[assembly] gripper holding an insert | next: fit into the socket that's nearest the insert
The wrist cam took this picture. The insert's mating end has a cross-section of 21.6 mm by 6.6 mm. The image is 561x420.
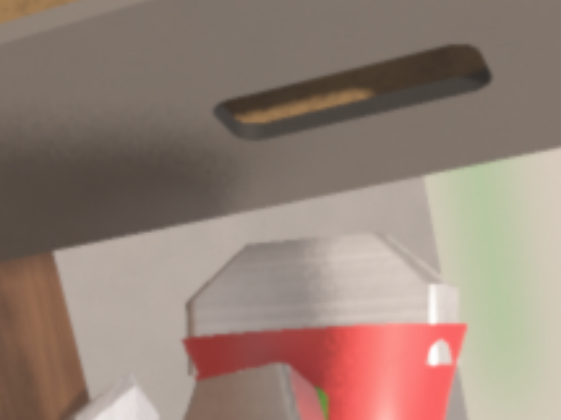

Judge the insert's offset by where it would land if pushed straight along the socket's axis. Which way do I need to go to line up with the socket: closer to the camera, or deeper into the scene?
Closer to the camera.

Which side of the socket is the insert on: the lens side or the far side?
the far side

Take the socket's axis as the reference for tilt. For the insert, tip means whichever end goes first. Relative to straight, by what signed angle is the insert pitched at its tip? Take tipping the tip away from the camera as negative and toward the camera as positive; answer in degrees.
+15°

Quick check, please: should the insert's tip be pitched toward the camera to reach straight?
No

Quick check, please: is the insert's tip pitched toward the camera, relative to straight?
Yes

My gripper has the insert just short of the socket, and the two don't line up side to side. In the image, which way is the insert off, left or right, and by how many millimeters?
Left, 3.0 mm

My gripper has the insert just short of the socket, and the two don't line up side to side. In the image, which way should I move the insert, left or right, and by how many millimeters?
Right, 3.0 mm

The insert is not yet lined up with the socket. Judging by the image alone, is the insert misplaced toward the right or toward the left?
Toward the left
